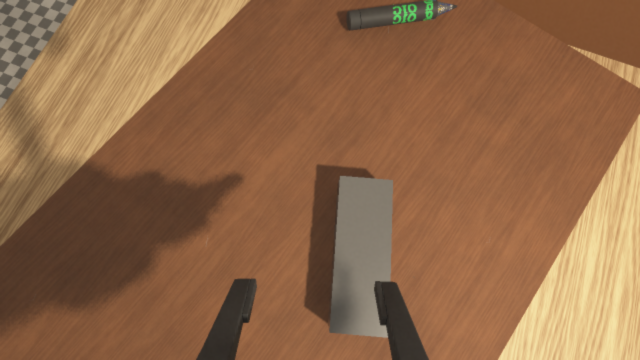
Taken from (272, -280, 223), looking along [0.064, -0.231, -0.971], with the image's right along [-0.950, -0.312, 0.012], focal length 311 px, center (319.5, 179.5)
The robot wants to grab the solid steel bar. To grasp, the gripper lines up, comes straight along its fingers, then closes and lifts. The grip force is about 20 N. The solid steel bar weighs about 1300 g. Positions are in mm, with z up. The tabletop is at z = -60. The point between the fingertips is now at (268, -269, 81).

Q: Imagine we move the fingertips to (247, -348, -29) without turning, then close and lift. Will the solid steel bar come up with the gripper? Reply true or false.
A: false
